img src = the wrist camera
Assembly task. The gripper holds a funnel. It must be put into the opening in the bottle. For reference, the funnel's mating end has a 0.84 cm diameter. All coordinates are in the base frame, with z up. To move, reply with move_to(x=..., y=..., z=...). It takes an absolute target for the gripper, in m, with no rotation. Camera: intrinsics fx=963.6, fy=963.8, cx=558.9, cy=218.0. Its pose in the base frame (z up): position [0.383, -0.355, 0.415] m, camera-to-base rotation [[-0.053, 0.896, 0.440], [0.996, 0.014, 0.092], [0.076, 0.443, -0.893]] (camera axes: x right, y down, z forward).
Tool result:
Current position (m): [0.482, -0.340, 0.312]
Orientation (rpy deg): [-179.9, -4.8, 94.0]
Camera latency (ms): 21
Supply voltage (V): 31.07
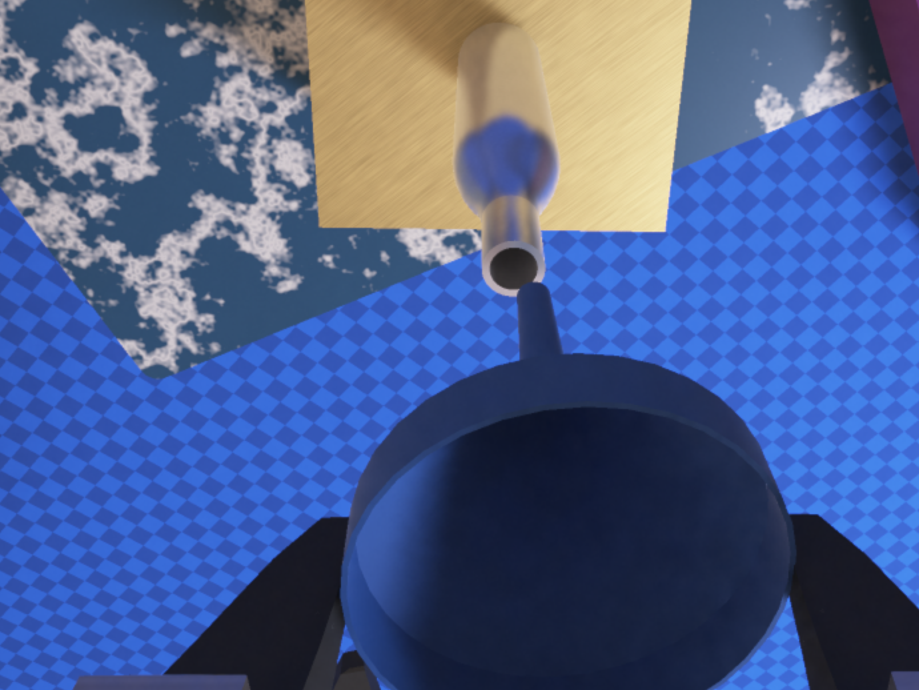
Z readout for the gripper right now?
0.312 m

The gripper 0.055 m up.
move_to(x=0.482, y=-0.340, z=0.367)

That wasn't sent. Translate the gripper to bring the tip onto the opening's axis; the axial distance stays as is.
move_to(x=0.479, y=-0.344, z=0.312)
